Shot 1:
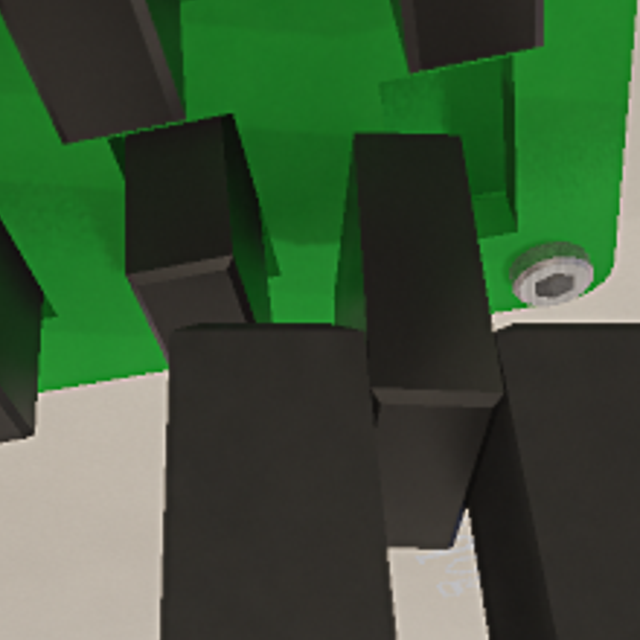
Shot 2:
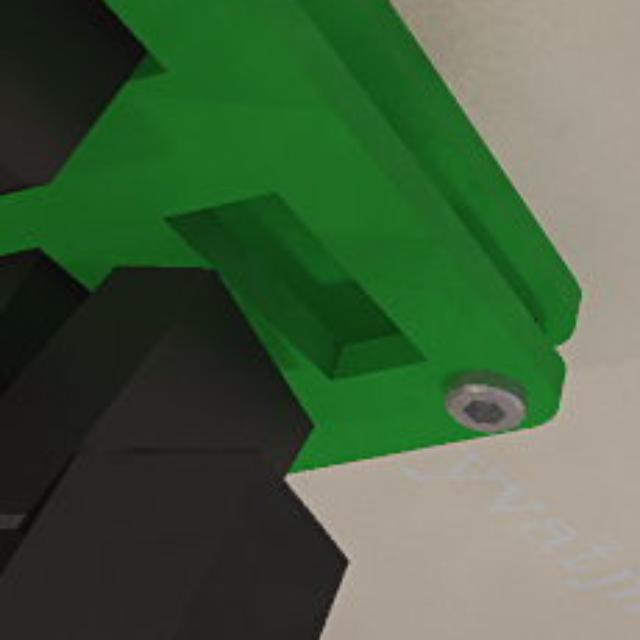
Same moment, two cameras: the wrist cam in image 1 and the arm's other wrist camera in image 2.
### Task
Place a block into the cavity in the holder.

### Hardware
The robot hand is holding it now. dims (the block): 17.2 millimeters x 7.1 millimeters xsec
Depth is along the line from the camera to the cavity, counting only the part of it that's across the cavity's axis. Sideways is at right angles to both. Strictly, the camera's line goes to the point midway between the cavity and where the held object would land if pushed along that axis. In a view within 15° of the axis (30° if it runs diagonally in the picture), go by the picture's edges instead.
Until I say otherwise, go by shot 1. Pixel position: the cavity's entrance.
[453, 163]

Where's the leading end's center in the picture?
[391, 216]

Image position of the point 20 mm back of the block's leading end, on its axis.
[414, 456]

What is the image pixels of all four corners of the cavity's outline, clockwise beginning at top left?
[378, 82], [513, 55], [517, 232], [404, 253]

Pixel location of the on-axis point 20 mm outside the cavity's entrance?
[518, 394]

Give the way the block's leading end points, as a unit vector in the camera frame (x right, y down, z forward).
[0.05, -0.71, 0.70]

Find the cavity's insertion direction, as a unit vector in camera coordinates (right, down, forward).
[-0.06, -0.75, 0.66]

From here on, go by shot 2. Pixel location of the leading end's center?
[226, 346]

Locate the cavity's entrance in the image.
[305, 295]

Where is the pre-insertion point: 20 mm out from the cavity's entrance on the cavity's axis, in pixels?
[207, 516]

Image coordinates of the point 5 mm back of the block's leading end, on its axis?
[192, 395]

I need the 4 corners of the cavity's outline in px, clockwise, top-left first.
[161, 218], [276, 191], [428, 361], [330, 381]

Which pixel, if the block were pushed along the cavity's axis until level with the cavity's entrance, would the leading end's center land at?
[245, 308]

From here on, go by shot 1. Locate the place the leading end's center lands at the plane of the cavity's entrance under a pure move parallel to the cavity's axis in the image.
[383, 177]

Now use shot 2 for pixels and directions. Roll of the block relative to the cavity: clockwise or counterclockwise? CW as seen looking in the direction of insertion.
Clockwise

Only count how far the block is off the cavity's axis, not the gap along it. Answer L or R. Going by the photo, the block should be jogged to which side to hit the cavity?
R

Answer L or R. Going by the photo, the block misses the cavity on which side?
L

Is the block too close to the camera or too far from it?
Too far

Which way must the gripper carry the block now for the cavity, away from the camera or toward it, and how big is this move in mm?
Toward the camera, 4.1 mm.
